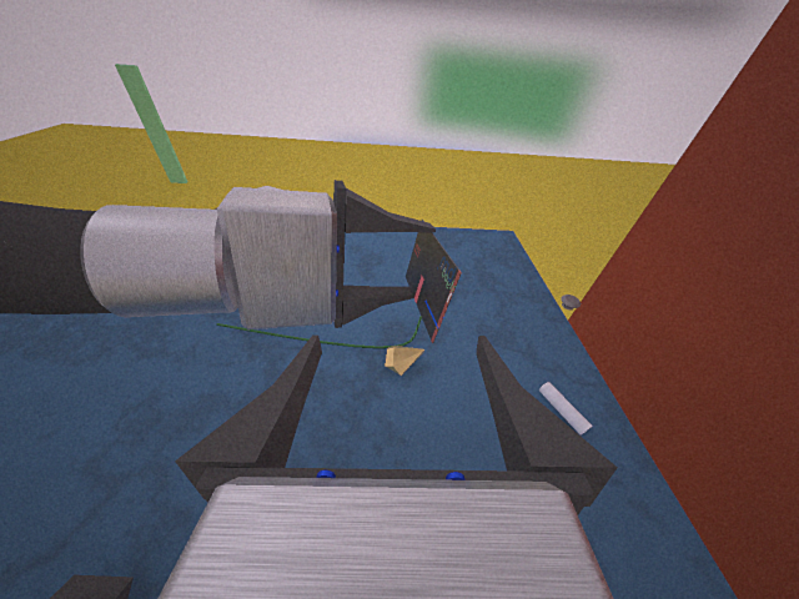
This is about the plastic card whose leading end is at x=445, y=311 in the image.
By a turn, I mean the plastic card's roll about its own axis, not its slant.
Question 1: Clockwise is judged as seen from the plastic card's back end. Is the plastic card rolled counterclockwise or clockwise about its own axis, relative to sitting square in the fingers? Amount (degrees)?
counterclockwise, 5°
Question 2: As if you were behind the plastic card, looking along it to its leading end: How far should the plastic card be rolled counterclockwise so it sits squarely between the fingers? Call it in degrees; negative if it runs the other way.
-5
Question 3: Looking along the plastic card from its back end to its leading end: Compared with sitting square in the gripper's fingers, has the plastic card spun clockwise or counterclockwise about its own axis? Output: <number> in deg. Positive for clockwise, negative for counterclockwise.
-5
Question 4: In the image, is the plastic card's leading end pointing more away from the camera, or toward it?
toward
